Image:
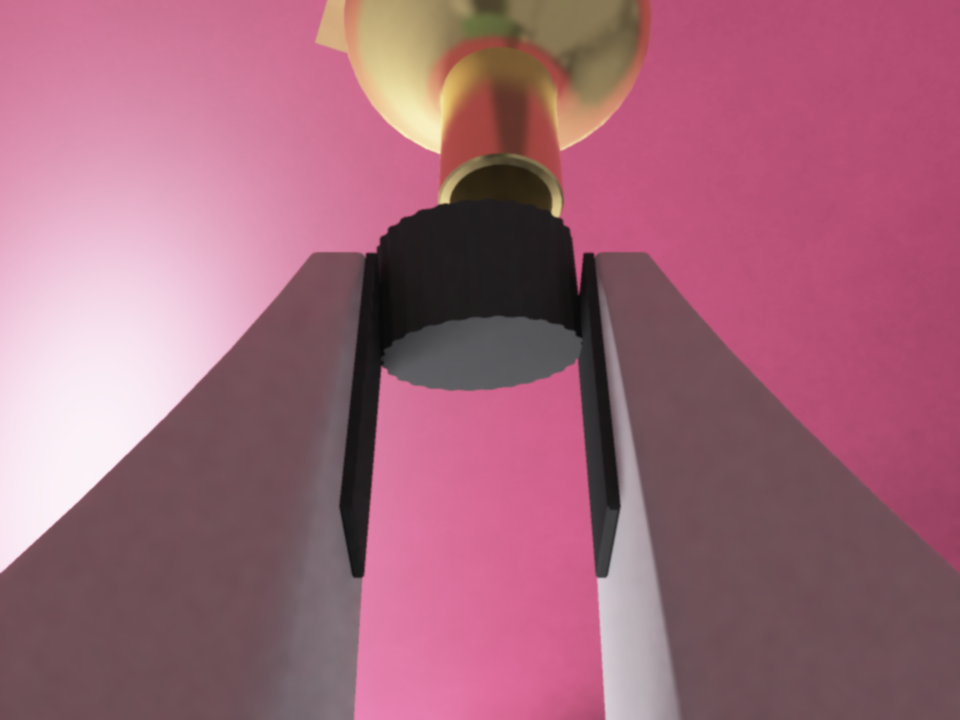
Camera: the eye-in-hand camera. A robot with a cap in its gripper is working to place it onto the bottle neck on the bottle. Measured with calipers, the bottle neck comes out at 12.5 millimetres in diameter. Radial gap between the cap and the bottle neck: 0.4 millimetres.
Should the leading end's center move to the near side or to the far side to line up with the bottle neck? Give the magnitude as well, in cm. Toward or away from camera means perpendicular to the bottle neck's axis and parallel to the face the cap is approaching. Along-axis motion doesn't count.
Far side, 0.1 cm
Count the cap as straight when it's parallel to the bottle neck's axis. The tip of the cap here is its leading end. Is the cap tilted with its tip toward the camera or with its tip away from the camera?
It's tilted 20° with its tip toward the camera.
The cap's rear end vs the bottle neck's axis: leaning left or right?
Right
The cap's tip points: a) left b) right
a
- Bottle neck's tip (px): (500,205)
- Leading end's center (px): (474,248)
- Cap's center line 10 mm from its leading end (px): (482,346)
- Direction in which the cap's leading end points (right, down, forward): [-0.07, -0.93, 0.36]
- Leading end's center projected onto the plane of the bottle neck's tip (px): (474,201)
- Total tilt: 20°
